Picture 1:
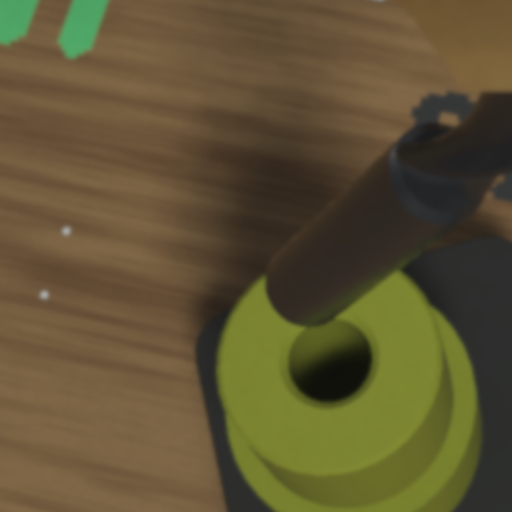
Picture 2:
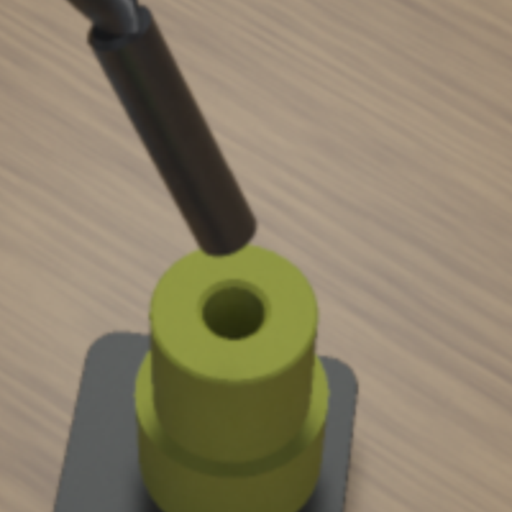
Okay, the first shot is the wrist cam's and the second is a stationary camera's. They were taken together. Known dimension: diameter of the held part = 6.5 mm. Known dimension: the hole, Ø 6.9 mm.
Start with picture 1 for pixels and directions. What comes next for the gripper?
Swing the held part's back end 24° to the left, pivoting on its lower end. Shift the held part 1.8 mm toward the bottom of the picture. Then guide it straight in.
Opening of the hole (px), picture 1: [329, 358]
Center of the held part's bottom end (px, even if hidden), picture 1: [305, 285]
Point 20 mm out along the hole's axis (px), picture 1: [297, 295]
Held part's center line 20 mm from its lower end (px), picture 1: [391, 212]
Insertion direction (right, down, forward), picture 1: [0.00, 0.43, 0.90]
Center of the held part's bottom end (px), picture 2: [229, 237]
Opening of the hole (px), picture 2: [233, 310]
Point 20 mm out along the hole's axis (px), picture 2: [236, 201]
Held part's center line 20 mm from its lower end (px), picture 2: [155, 96]
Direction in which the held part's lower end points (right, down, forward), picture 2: [0.35, 0.65, 0.67]
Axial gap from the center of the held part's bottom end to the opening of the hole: 16.0 mm
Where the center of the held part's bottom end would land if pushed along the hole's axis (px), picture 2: [227, 322]
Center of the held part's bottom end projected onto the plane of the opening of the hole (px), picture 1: [329, 337]

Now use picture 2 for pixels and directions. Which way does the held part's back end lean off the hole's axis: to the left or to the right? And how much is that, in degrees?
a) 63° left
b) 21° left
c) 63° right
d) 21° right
b

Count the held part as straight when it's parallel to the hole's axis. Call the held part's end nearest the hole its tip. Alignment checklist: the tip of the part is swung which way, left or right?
right

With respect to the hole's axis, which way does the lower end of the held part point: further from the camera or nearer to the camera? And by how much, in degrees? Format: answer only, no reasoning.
Nearer, 10°
